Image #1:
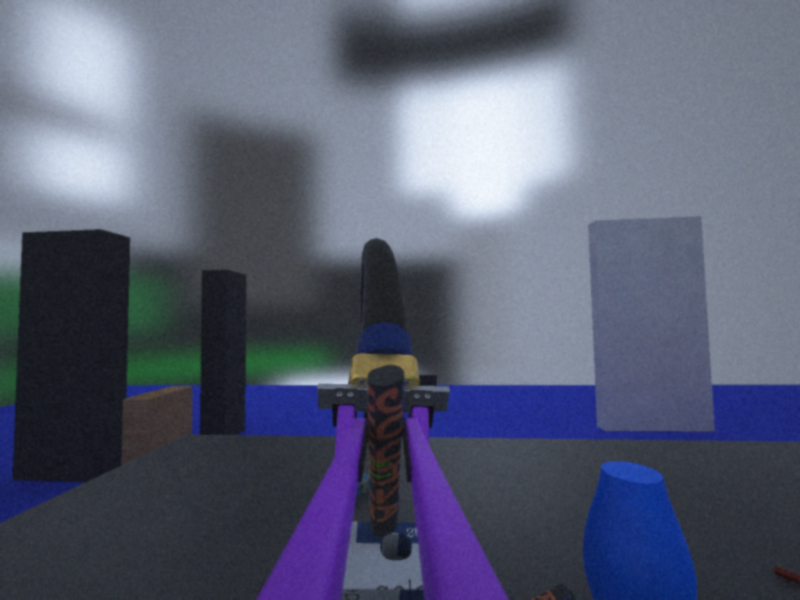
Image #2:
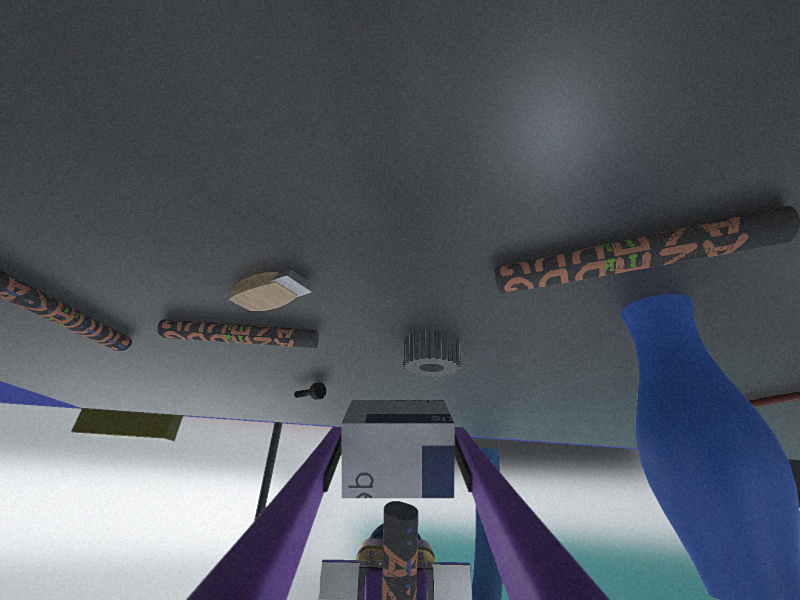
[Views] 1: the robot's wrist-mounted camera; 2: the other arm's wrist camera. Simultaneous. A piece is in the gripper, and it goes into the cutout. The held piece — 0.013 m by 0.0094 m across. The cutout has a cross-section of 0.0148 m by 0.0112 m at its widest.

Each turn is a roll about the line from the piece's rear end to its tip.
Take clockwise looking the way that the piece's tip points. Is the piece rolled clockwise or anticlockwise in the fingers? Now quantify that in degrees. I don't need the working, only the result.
anticlockwise, 26°
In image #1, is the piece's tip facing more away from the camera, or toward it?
away
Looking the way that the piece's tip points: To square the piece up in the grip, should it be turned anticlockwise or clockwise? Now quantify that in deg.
clockwise, 26°
